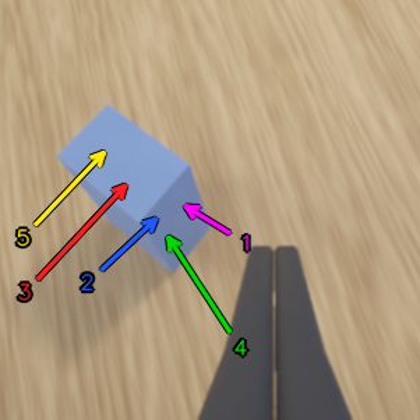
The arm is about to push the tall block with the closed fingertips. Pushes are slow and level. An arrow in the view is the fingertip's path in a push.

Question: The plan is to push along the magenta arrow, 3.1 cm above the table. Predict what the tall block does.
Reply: It slides, and turns counterclockwise by about 10° (seen from above).
